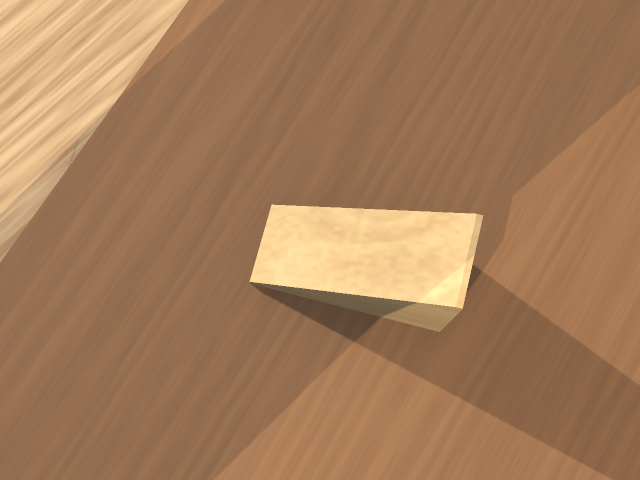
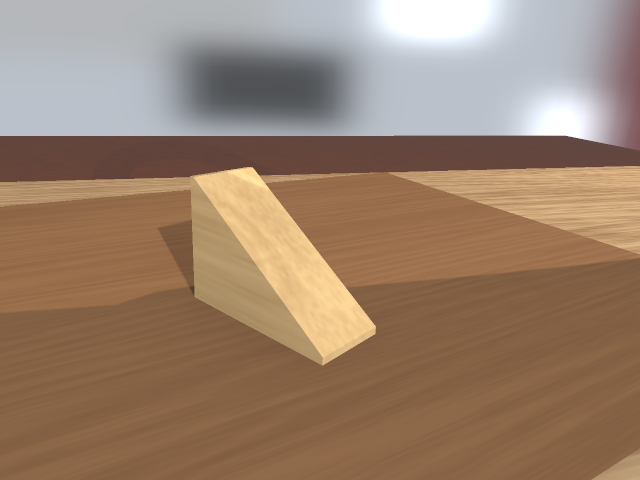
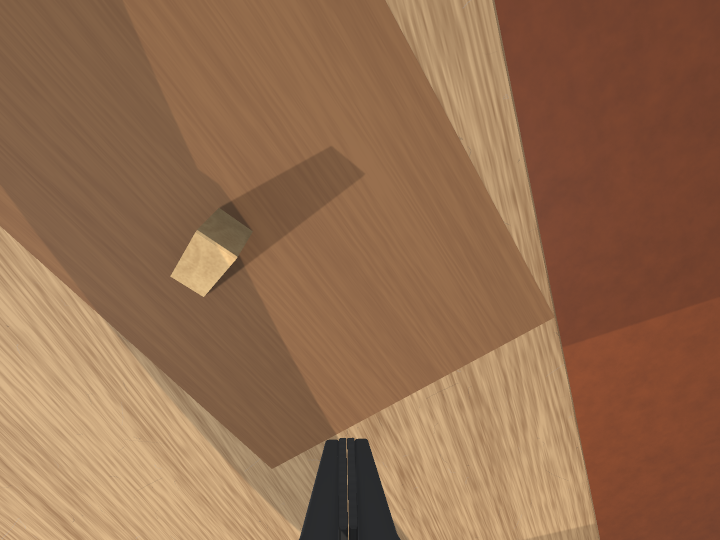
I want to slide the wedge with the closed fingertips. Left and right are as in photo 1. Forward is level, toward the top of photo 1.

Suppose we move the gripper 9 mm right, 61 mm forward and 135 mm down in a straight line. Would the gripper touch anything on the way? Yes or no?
No
